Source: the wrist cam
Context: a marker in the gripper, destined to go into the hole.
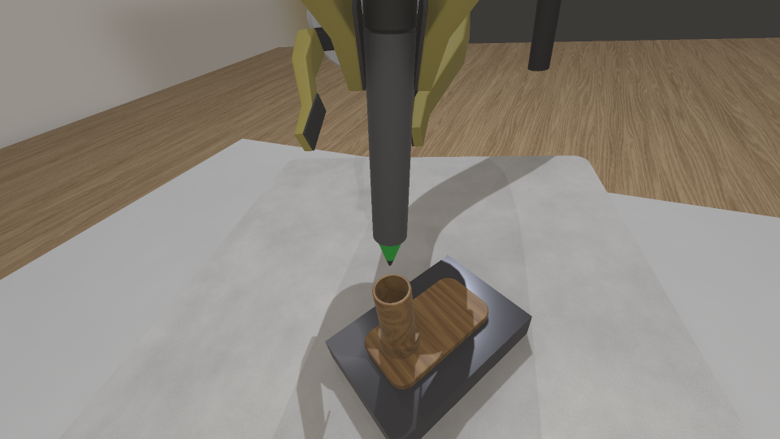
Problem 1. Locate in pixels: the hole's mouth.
(391, 288)

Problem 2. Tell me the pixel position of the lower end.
(389, 264)

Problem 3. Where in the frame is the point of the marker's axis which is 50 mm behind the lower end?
(389, 171)

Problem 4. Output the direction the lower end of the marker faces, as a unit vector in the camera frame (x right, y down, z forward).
[0.00, 0.78, 0.63]

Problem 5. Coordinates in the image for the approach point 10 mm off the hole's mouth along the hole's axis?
(389, 275)

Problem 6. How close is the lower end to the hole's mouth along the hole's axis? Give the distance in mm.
16.7 mm

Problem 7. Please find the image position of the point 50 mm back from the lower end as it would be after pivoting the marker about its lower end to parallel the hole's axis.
(375, 172)

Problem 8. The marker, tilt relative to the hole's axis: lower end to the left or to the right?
Left

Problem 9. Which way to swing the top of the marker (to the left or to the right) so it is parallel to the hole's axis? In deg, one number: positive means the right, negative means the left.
-6

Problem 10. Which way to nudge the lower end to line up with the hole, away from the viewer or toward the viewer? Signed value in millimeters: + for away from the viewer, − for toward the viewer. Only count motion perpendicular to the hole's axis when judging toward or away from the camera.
-0.9

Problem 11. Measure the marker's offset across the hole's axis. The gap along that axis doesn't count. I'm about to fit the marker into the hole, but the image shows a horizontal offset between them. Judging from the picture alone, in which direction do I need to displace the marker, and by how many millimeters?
Left, 1.1 mm.

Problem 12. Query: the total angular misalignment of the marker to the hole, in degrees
6°
